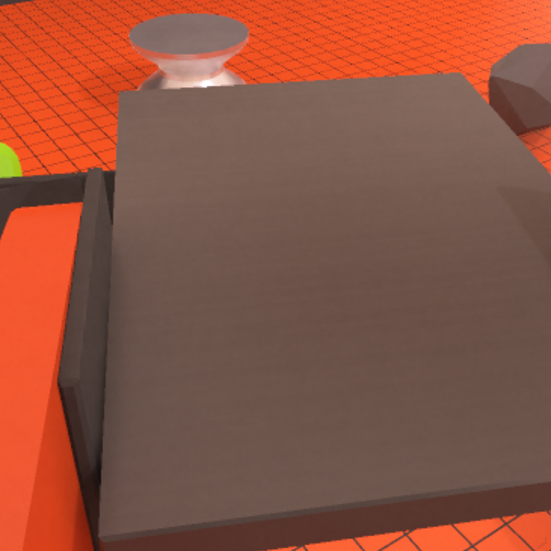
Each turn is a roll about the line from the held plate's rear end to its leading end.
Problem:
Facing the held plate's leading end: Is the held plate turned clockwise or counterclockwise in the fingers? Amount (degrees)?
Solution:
Counterclockwise, 2 degrees
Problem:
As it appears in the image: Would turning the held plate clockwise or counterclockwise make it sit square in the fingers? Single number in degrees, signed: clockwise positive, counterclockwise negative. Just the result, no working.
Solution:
-2
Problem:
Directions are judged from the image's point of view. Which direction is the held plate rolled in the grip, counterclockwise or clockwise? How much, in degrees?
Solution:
Clockwise, 2 degrees
